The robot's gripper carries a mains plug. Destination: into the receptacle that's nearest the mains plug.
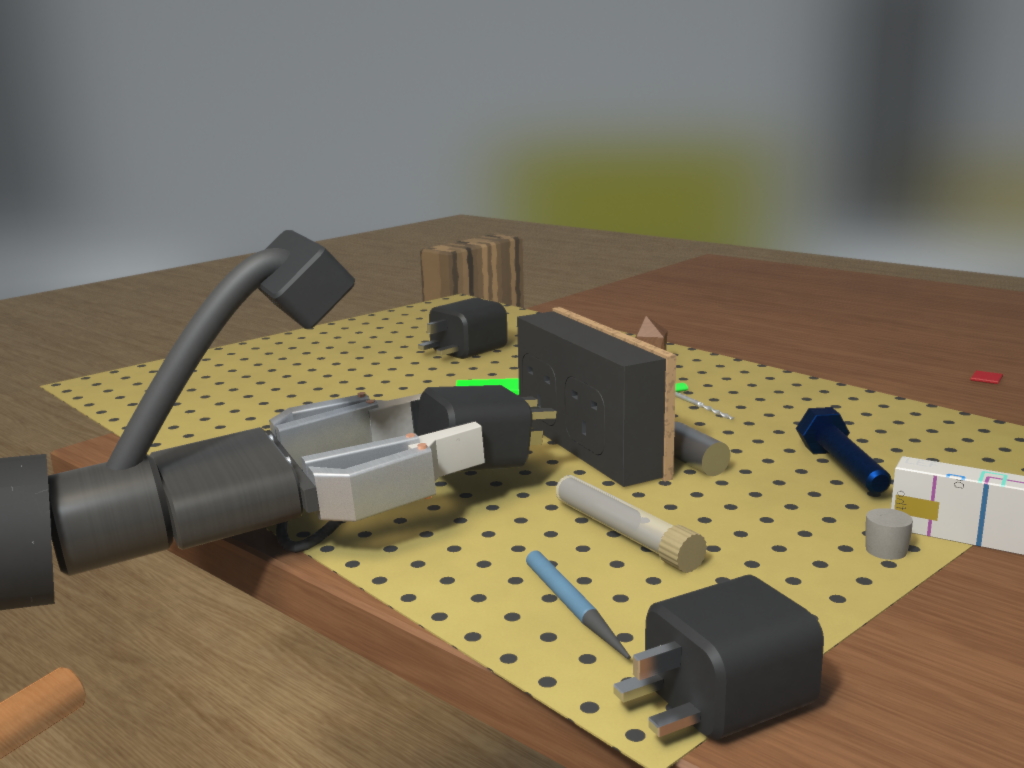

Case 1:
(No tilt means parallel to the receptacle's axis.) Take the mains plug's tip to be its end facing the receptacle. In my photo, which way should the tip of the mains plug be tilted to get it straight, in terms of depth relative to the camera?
Toward the camera
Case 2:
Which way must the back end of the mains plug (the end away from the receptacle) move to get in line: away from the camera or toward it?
Away from the camera
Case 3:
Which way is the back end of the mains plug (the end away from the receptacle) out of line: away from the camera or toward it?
Toward it
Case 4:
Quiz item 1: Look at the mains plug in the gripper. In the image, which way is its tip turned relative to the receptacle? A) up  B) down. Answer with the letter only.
B
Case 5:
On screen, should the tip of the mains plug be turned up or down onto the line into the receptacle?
up
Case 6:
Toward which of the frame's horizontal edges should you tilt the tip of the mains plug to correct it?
Toward the top edge
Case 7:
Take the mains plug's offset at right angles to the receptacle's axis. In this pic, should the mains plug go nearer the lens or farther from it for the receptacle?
Farther
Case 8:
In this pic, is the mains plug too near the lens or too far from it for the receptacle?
Too near
